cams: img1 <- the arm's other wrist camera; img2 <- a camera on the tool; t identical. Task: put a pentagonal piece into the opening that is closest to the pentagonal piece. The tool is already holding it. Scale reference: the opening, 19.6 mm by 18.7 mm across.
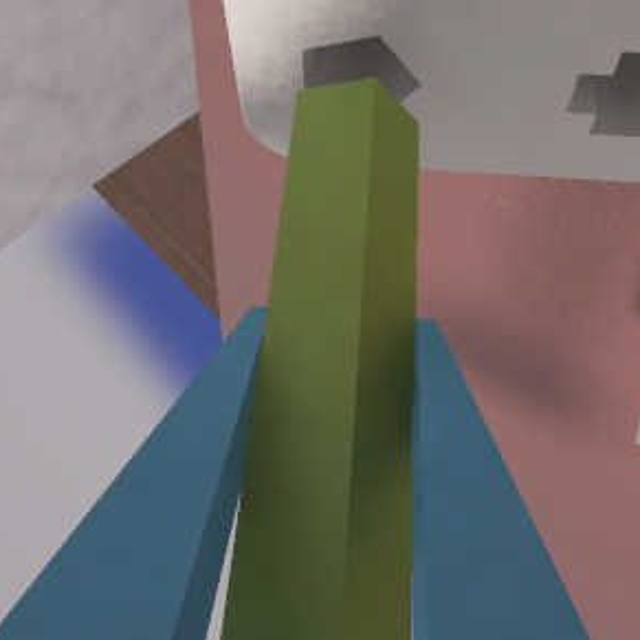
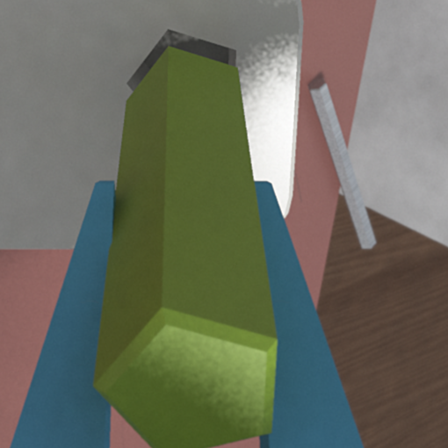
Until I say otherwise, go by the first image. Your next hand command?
It's lined up and straight, so guide it straight in.
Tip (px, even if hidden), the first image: [353, 114]
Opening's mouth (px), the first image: [356, 81]
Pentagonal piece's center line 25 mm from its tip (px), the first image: [341, 257]
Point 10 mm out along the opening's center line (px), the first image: [351, 129]
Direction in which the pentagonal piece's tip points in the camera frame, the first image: [0.07, -0.82, 0.57]
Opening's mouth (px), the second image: [186, 83]
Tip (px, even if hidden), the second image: [187, 98]
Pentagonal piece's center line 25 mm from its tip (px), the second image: [188, 166]
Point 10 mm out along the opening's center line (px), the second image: [187, 107]
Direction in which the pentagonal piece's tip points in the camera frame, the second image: [0.01, -0.44, 0.90]
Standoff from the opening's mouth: 6.9 mm
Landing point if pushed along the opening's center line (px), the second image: [186, 82]
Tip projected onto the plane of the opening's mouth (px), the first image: [356, 81]
